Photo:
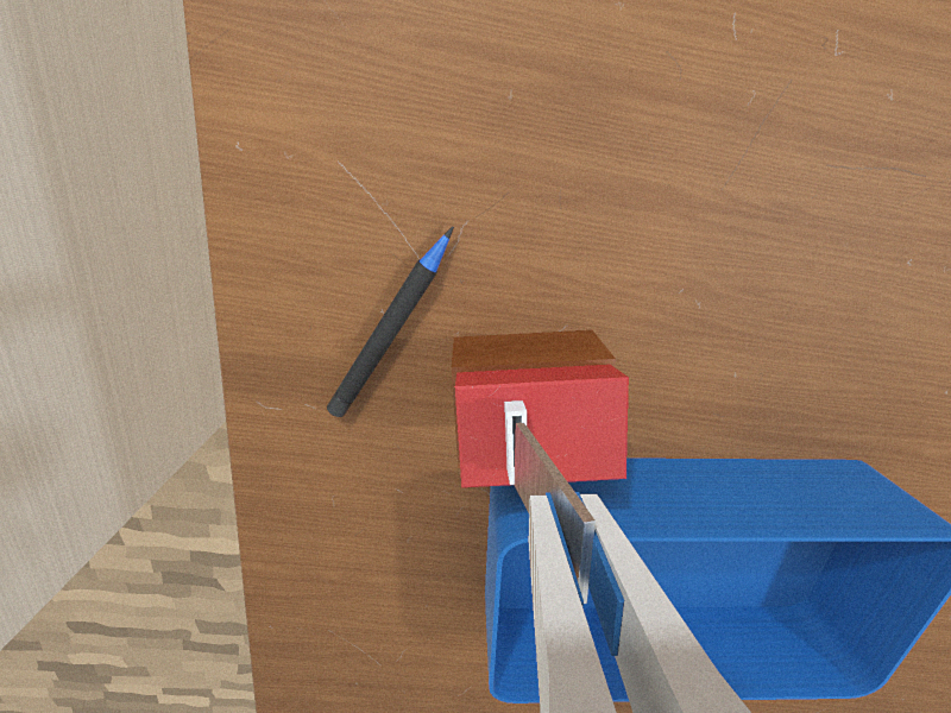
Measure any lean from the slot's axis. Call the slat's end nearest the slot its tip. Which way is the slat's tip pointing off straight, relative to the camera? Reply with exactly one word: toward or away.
toward

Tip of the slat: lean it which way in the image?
Right

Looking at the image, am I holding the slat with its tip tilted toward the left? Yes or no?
Yes

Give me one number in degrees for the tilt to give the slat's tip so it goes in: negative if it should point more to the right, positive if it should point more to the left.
-10°

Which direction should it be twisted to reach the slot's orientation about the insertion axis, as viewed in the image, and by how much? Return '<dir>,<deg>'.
counterclockwise,2

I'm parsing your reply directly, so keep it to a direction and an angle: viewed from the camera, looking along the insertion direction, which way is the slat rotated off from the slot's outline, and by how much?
clockwise 2°

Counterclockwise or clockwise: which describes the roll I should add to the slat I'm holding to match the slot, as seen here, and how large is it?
Counterclockwise, 2°.
